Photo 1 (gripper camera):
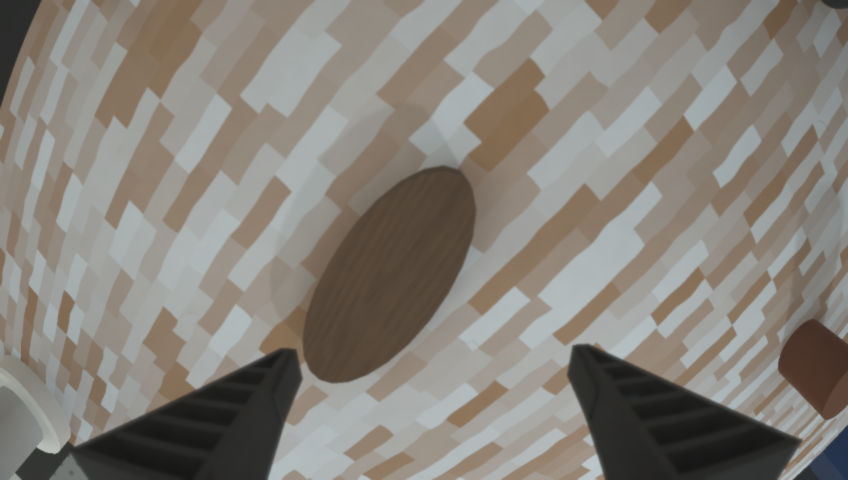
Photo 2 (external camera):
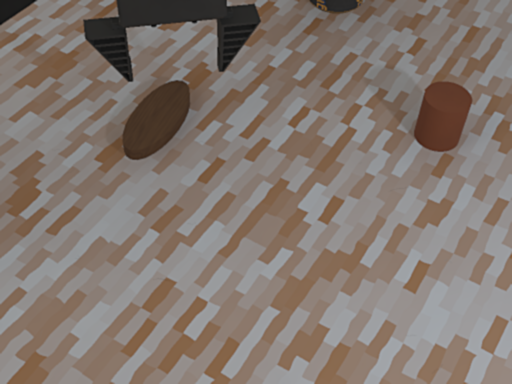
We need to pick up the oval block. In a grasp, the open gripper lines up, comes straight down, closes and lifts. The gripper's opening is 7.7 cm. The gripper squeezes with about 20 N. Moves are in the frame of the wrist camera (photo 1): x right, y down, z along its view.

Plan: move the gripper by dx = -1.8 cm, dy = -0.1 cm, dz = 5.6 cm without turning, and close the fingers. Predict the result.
It's held firmly, and lifts cleanly.

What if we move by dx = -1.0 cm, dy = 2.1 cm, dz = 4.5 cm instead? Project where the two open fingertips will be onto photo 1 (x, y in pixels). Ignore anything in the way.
(311, 378) and (502, 378)

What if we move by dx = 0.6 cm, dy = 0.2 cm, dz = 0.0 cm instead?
(319, 370) and (587, 364)
